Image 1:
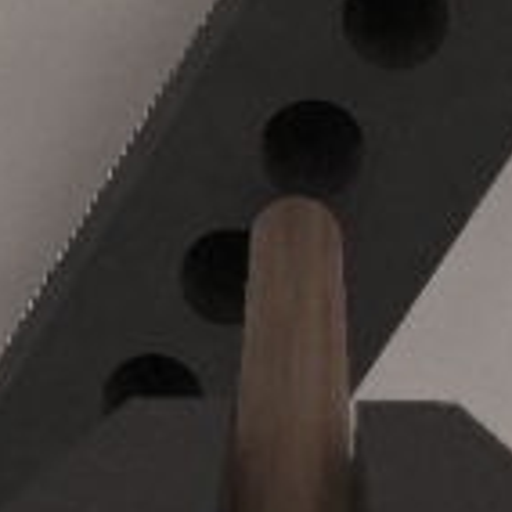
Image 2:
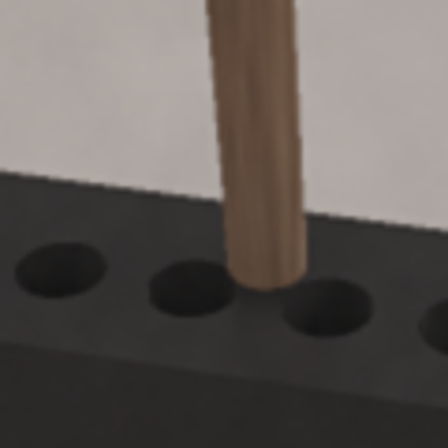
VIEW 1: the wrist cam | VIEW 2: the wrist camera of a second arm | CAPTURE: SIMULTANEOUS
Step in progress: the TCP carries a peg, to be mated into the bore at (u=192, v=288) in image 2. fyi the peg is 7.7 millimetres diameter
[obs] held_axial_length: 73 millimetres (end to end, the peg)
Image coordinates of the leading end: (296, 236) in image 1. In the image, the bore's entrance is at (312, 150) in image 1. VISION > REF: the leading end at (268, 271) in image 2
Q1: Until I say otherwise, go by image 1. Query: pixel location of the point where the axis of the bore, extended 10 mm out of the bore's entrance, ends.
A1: (312, 187)
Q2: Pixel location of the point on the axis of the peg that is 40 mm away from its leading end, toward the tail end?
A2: (293, 448)
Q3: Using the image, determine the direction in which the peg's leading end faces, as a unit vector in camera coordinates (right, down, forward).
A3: [0.00, -0.23, 0.97]
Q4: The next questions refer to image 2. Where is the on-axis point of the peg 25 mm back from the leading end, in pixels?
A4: (253, 41)
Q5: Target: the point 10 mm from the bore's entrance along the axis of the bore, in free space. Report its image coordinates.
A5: (183, 203)
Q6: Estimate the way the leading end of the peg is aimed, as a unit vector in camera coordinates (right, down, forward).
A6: [-0.01, 0.72, 0.70]
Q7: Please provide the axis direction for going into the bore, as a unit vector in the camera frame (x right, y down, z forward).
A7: [-0.01, 0.72, 0.70]
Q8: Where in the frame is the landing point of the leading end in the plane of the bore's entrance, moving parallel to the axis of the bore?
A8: (268, 281)
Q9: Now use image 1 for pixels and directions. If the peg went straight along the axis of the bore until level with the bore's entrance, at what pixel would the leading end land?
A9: (296, 231)
